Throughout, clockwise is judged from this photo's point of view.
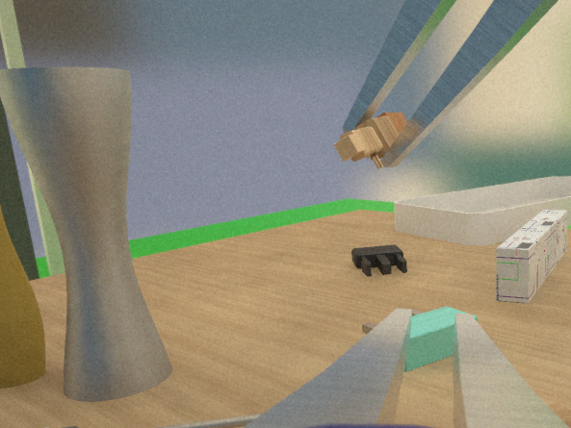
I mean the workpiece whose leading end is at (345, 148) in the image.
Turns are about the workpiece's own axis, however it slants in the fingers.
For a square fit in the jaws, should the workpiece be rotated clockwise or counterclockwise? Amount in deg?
24 degrees counterclockwise

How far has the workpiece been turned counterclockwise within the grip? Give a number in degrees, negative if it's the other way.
-24
